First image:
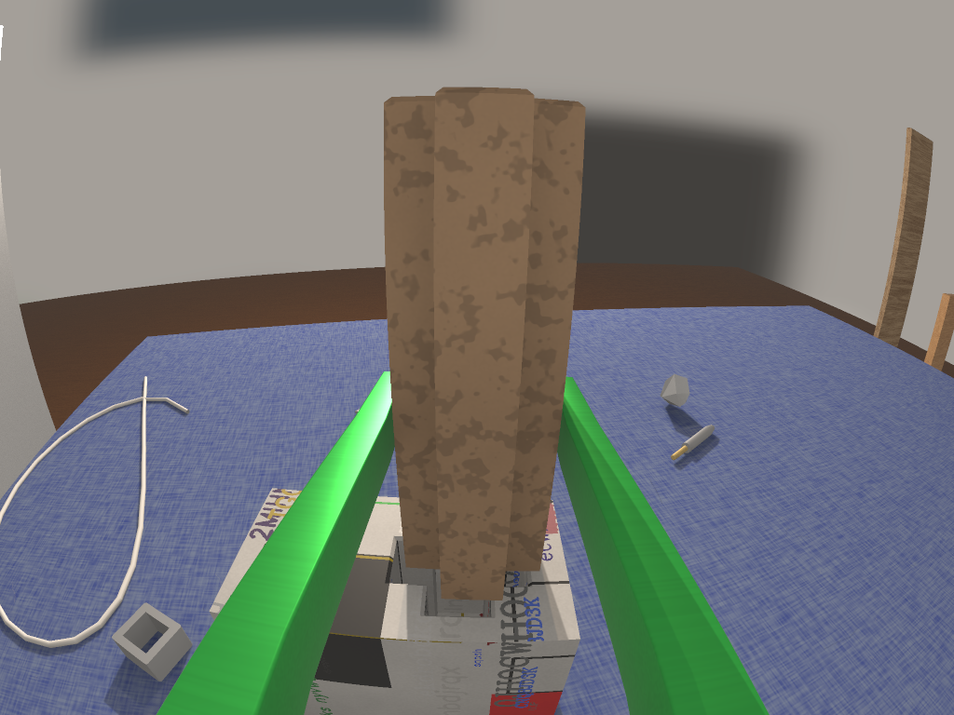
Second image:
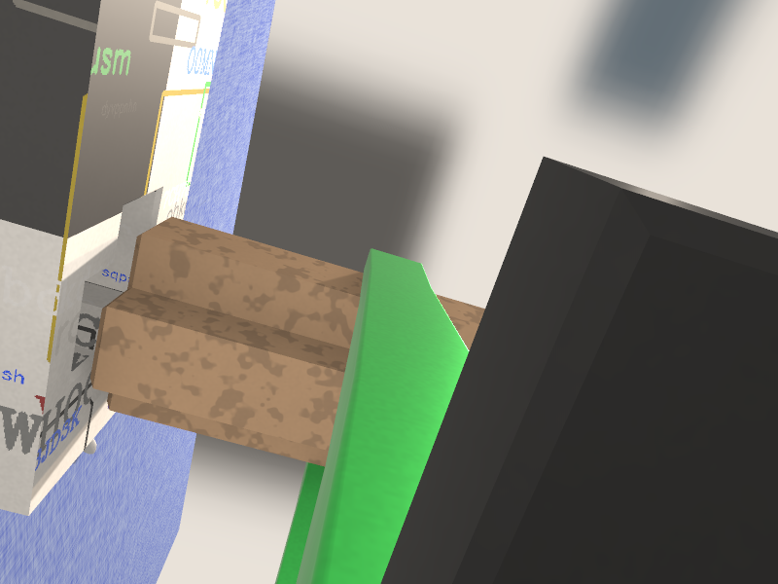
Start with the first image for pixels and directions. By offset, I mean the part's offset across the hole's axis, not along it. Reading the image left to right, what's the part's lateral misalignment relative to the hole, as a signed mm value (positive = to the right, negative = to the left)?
+4.1 mm

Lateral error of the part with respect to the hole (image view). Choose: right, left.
Right

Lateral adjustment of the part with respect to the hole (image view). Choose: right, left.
Left

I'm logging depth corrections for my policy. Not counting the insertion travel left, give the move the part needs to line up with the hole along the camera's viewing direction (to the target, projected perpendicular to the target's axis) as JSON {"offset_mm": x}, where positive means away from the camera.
{"offset_mm": -2.4}

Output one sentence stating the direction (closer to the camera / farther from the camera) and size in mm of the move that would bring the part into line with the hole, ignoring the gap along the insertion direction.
Move it 2.4 mm closer to the camera.
